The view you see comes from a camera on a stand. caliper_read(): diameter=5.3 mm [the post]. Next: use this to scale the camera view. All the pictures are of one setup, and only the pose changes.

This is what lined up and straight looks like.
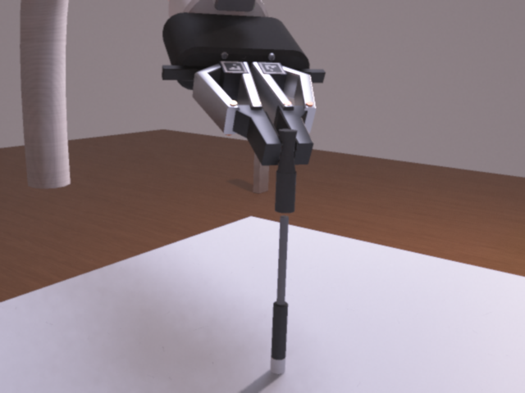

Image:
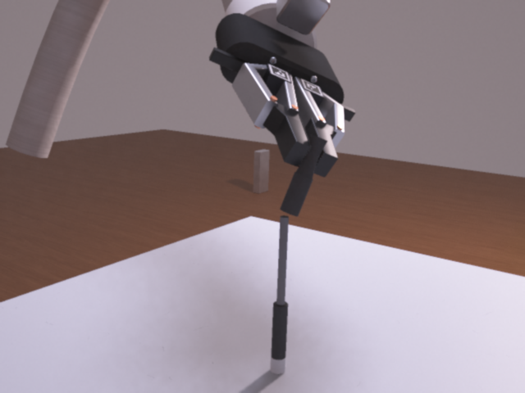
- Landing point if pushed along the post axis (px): [288, 216]
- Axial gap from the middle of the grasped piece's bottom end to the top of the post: 2.2 mm

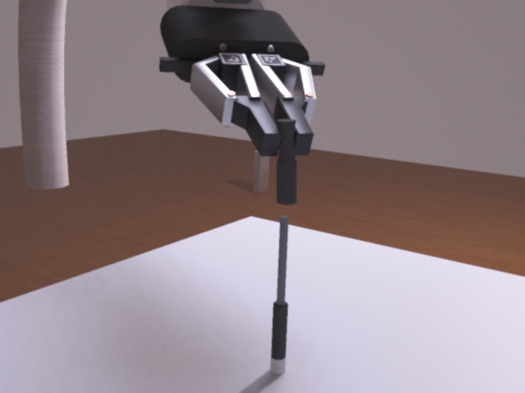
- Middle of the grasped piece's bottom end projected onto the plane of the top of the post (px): [286, 218]
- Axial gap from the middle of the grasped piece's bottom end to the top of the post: 9.9 mm

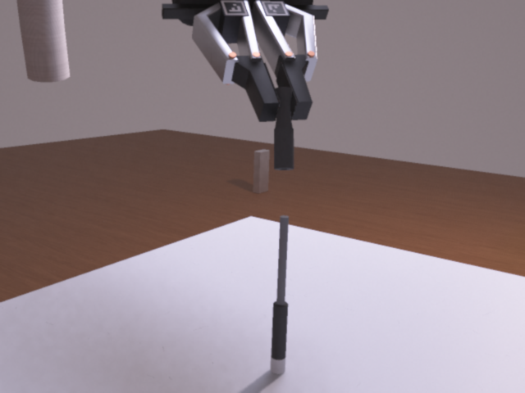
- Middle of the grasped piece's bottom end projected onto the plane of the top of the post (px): [282, 214]
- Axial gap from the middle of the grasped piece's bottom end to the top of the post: 28.0 mm
